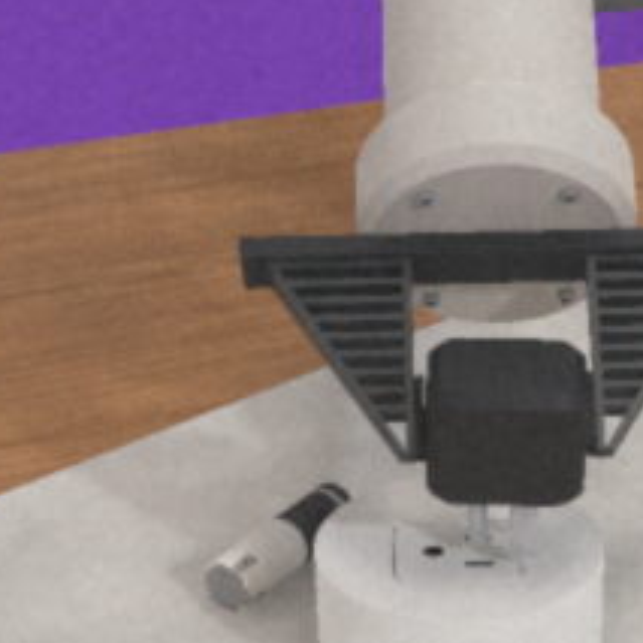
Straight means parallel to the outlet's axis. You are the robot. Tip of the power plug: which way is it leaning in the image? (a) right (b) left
b

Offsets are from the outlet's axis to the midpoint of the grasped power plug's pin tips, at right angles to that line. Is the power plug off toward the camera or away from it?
toward

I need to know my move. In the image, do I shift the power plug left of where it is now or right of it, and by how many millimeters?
Left of it, 11 mm

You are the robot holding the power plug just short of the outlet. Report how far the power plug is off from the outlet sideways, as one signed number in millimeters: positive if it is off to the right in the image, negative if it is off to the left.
+11 mm

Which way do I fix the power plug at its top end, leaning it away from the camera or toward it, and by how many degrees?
Away from the camera, 6°

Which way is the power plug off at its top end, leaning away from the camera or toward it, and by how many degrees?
Toward the camera, 6°

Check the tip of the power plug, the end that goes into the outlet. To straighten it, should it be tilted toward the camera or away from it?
Toward the camera
